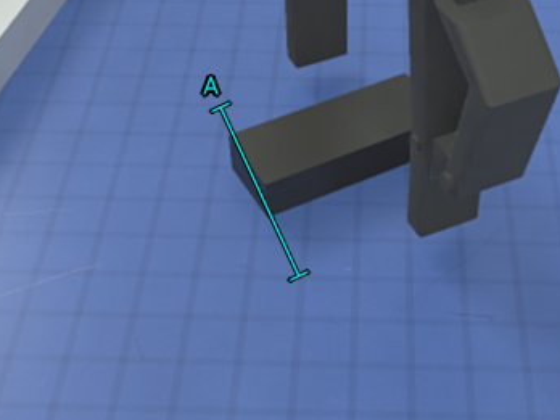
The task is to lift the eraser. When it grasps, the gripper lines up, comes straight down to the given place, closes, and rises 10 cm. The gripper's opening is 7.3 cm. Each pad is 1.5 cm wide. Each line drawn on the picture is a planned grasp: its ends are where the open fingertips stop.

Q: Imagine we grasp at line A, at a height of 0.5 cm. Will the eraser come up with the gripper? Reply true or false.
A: true
